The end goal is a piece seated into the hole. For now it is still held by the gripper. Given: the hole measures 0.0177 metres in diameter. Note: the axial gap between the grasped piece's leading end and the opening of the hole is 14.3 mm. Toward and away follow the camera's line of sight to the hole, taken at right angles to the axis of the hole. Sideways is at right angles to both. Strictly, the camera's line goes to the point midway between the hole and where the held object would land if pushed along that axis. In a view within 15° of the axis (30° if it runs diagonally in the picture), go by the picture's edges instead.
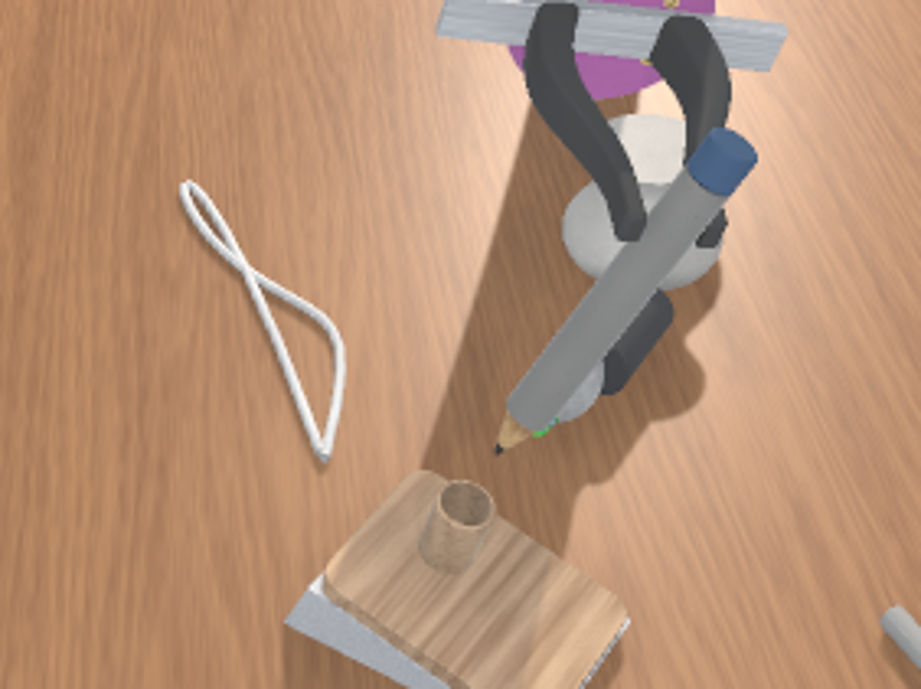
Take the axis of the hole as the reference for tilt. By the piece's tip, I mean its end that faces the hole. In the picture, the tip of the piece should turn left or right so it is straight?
right

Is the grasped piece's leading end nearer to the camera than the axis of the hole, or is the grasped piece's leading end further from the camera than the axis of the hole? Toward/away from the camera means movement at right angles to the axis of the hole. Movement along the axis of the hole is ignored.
further

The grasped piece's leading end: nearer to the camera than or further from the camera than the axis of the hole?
further

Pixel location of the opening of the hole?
[466, 503]

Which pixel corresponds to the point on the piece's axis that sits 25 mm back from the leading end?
[534, 403]

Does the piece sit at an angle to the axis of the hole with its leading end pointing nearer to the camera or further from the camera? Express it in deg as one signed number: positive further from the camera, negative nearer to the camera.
-12

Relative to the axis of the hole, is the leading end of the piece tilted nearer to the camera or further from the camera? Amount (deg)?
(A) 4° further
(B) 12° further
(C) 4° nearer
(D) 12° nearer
D

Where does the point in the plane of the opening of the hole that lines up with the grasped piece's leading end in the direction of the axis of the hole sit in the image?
[485, 479]

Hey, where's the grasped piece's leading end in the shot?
[496, 453]
